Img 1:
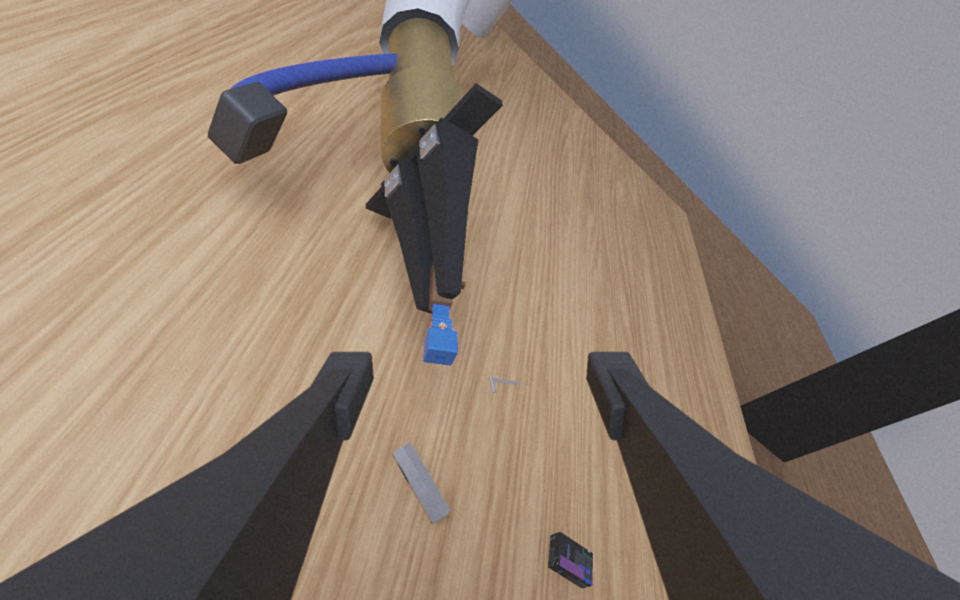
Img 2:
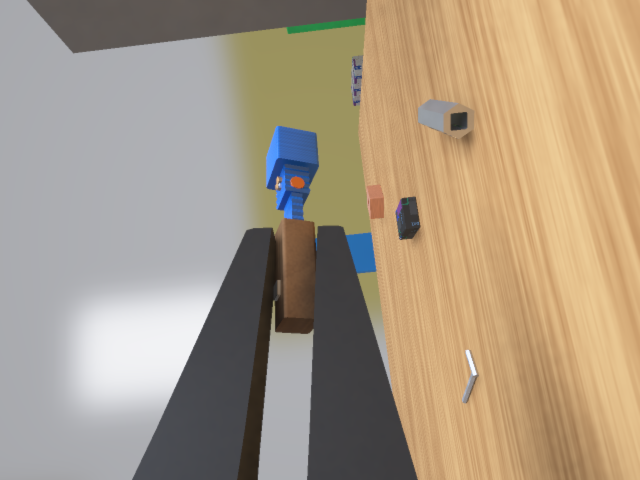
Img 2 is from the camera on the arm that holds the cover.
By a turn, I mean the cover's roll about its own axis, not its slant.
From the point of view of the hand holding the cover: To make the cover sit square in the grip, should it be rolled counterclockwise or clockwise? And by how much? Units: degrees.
23° counterclockwise

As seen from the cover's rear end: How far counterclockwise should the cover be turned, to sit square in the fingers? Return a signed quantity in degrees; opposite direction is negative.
23
